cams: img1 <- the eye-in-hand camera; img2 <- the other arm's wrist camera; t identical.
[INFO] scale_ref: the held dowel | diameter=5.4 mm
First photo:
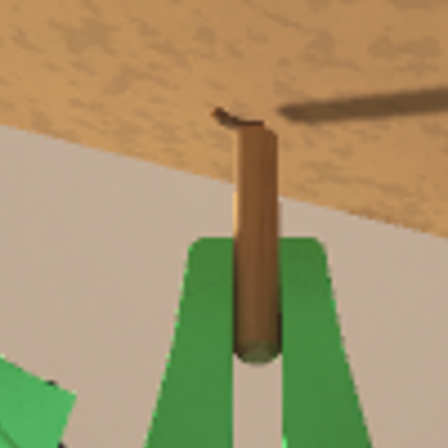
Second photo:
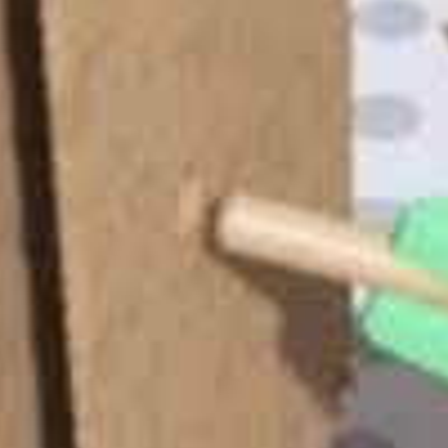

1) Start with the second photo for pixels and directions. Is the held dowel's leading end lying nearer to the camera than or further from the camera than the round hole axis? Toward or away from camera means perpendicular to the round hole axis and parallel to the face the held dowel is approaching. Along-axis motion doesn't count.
Further

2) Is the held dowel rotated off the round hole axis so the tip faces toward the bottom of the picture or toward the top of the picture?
Up

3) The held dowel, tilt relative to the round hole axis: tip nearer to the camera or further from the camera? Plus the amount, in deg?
Nearer, 20°

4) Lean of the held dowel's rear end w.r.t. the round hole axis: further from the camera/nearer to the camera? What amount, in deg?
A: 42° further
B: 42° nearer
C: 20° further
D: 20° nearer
C
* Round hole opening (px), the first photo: (239, 121)
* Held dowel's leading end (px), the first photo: (255, 133)
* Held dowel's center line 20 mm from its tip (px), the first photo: (256, 275)
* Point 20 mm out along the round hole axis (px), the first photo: (193, 266)
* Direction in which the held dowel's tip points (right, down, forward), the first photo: [0.00, -0.80, 0.60]
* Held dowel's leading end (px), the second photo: (217, 216)
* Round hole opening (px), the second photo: (185, 205)
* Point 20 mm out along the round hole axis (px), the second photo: (401, 248)
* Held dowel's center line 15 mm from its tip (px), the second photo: (377, 259)
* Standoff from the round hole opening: 2 mm
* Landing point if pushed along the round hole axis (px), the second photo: (195, 212)
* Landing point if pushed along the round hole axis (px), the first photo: (260, 118)

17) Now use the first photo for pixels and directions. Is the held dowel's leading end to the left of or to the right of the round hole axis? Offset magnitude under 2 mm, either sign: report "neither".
Right
